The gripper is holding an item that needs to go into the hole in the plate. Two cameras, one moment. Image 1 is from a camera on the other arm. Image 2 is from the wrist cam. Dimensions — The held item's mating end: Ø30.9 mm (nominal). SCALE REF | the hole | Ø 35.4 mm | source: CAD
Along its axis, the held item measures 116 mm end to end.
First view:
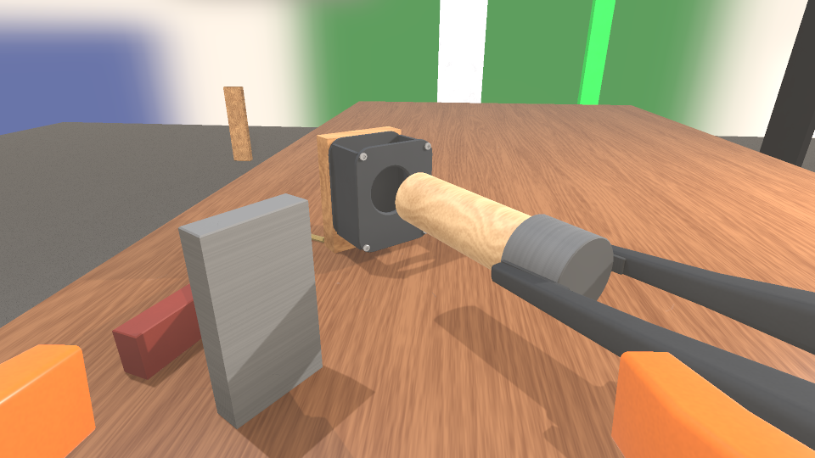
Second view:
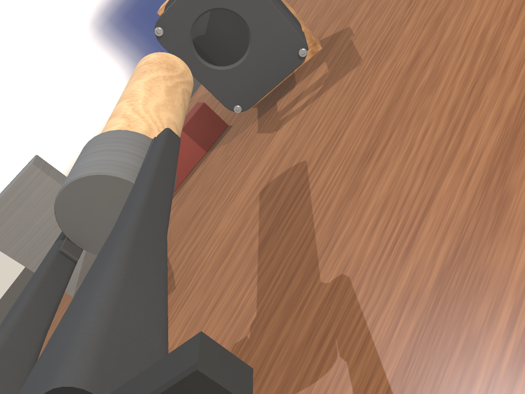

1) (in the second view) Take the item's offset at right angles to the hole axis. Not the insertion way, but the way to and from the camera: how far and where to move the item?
12 mm closer to the camera
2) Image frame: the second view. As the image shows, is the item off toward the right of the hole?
No
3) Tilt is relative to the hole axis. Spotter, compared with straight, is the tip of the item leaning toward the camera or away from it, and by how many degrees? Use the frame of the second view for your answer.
Toward the camera, 2°
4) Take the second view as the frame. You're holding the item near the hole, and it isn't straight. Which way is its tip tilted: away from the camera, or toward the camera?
toward
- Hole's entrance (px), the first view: [392, 190]
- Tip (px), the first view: [416, 197]
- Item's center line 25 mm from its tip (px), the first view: [443, 210]
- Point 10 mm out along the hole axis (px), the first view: [400, 194]
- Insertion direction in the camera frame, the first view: [-0.58, -0.32, 0.75]
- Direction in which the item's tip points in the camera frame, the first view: [-0.56, -0.34, 0.76]
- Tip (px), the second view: [163, 81]
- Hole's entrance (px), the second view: [220, 39]
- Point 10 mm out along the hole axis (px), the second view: [219, 45]
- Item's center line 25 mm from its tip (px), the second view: [155, 101]
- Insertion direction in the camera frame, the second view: [-0.01, -0.56, 0.83]
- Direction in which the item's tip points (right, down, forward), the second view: [0.00, -0.59, 0.81]
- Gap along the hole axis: 58 mm
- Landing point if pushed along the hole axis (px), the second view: [177, 45]
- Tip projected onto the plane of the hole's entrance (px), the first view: [365, 175]
